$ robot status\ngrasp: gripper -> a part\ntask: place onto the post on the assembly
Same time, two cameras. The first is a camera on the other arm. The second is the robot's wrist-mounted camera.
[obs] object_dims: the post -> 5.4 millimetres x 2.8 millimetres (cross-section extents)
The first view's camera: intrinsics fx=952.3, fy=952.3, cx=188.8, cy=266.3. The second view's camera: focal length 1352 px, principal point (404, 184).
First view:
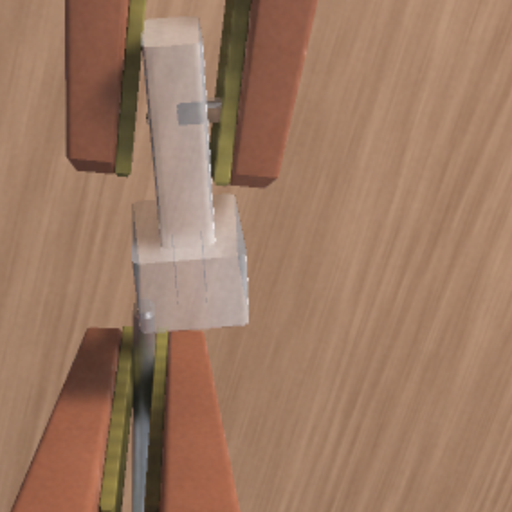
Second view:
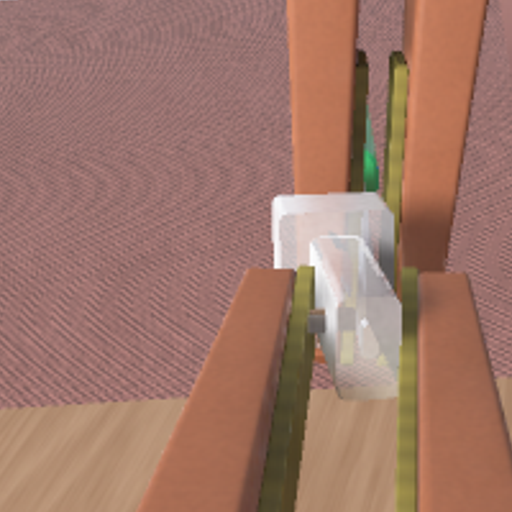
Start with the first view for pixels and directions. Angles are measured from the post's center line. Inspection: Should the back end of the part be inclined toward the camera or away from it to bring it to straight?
The back end should be inclined 8° away from the camera.

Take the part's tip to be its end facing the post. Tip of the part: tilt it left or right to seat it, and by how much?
Left by 6°

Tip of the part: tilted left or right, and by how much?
Right by 6°

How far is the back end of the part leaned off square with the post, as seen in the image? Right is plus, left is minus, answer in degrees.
-6°

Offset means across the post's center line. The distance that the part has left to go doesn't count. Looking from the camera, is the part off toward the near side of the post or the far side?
Near side

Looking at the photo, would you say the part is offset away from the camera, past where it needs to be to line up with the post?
No

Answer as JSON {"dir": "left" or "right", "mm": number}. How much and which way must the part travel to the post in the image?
{"dir": "left", "mm": 6}
